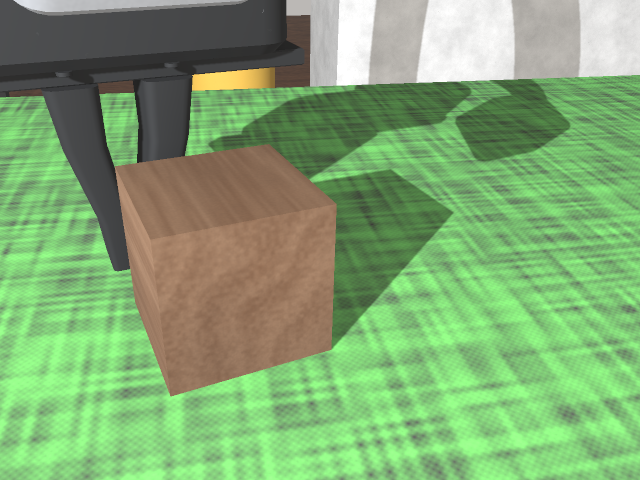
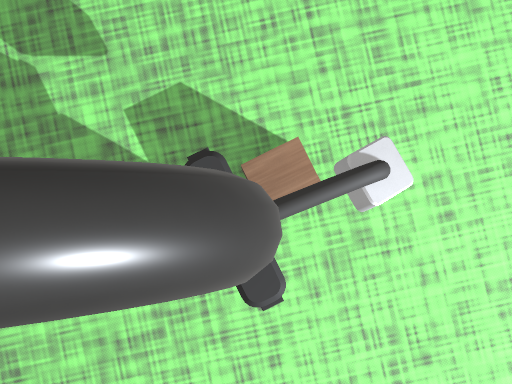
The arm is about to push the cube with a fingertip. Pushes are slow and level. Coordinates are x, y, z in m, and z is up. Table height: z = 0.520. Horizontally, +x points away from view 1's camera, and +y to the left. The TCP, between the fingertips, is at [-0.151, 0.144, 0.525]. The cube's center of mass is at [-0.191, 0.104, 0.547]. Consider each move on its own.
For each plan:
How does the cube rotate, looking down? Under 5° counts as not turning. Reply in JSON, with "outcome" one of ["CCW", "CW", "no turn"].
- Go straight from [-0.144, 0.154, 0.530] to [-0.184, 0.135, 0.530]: {"outcome": "CCW"}
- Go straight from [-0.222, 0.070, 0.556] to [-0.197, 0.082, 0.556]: {"outcome": "CCW"}
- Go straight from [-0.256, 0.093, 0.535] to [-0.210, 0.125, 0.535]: {"outcome": "CW"}
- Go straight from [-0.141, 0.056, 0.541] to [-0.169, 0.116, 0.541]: {"outcome": "CCW"}
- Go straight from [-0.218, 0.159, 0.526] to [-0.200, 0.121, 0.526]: {"outcome": "no turn"}
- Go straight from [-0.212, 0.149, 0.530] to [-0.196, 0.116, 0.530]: {"outcome": "no turn"}
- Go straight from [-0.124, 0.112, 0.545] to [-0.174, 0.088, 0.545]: {"outcome": "CW"}
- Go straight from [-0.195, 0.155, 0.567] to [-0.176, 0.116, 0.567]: {"outcome": "CW"}
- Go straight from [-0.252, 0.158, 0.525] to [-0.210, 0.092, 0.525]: {"outcome": "CCW"}
